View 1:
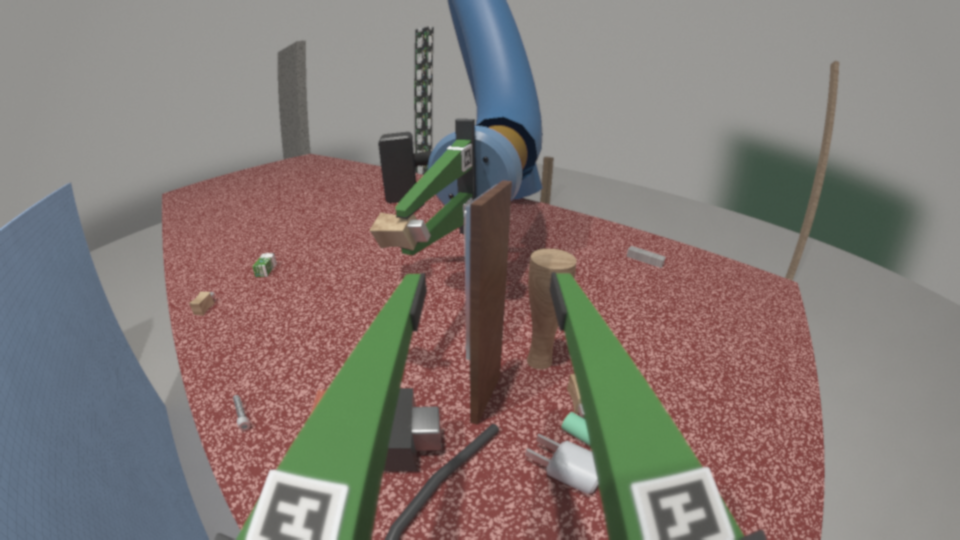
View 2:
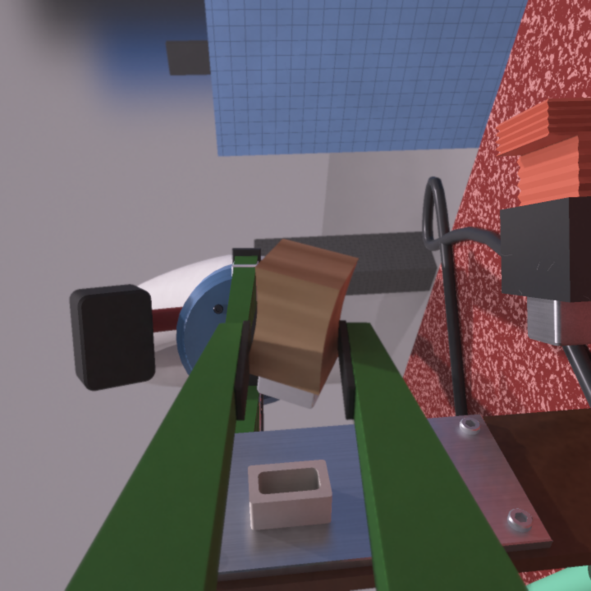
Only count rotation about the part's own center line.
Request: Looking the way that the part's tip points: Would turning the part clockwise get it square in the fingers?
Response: No

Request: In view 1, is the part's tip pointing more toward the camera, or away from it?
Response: Toward

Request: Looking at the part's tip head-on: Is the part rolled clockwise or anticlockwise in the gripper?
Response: Anticlockwise
